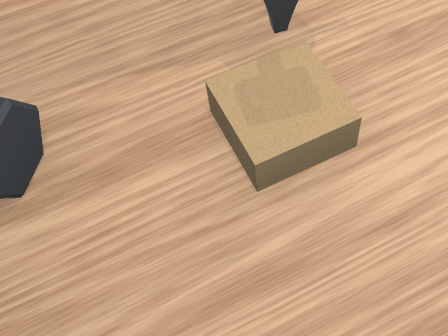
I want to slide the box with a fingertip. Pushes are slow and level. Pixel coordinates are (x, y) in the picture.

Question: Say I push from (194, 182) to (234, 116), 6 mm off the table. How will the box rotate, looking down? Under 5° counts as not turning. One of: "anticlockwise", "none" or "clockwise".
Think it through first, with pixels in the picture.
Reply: In the picture, it goes mostly up.
The center of mass is at (281, 114). Projected to the push's height, it's at (281, 122).
The push's line passes left of the center of mass.
Pushing up, left of the center of mass, turns it clockwise.
Answer: clockwise
